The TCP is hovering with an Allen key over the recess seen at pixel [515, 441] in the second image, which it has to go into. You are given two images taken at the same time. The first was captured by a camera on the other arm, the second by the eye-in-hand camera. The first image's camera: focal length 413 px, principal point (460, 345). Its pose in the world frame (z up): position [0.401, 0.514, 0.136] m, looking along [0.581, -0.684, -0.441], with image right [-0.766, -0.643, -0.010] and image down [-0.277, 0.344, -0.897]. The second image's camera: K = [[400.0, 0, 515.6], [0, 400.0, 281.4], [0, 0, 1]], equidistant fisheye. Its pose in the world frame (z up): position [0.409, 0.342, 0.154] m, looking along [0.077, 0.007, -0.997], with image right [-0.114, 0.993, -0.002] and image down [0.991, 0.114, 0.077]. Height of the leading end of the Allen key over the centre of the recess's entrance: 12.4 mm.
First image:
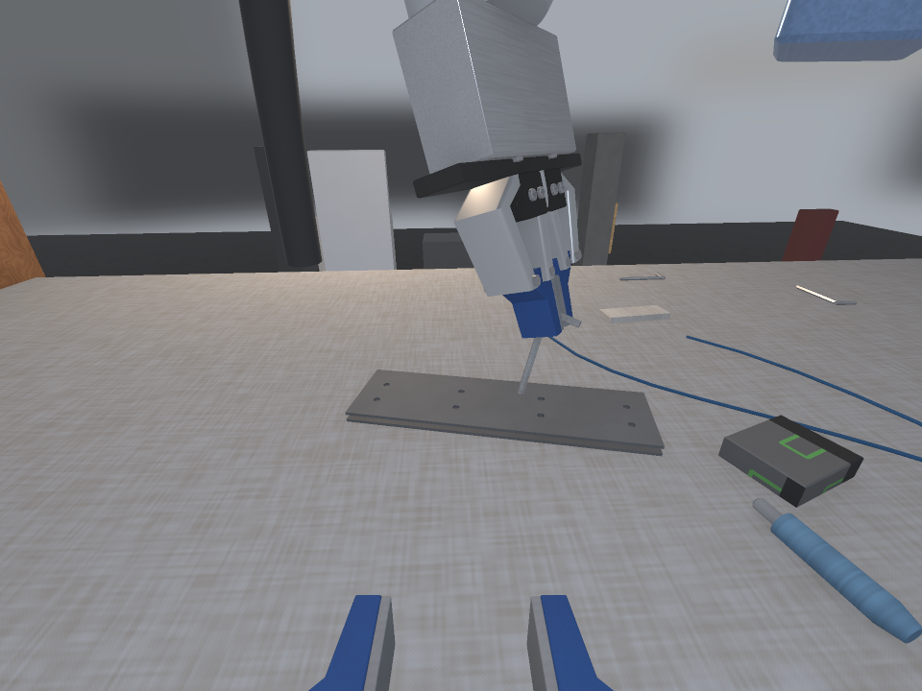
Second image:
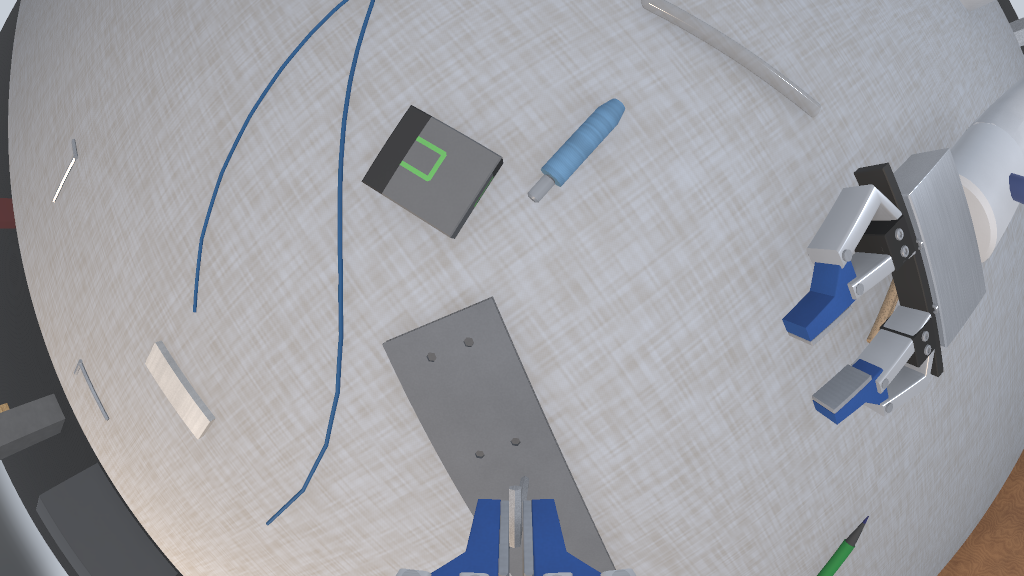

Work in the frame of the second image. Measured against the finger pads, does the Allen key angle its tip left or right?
right

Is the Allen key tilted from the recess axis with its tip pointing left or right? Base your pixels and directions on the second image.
right

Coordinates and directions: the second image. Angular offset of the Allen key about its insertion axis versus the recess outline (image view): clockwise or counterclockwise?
clockwise

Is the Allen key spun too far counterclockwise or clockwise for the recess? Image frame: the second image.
Clockwise

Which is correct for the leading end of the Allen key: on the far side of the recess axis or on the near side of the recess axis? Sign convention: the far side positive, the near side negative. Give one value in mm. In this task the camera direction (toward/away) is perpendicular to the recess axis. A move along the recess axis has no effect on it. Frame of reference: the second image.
10.8

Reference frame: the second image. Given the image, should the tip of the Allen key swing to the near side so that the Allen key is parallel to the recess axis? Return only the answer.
yes

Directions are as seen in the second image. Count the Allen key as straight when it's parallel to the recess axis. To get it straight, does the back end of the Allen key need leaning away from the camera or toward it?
Away from the camera
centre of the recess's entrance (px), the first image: (540, 415)
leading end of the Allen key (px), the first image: (520, 392)
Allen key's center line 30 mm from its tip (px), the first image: (536, 343)
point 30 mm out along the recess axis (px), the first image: (545, 366)
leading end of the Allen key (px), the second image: (525, 479)
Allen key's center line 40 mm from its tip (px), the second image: (517, 527)
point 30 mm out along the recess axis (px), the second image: (515, 481)
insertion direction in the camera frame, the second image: [0.00, -0.08, 1.00]
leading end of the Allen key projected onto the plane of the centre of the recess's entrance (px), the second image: (524, 464)
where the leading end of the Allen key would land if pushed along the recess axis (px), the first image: (519, 412)

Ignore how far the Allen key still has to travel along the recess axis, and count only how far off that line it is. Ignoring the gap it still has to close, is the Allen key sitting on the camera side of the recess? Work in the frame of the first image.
No

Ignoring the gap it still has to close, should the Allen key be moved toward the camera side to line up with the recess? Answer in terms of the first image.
Yes

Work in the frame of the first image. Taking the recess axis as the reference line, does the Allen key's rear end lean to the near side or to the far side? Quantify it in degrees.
0 degrees
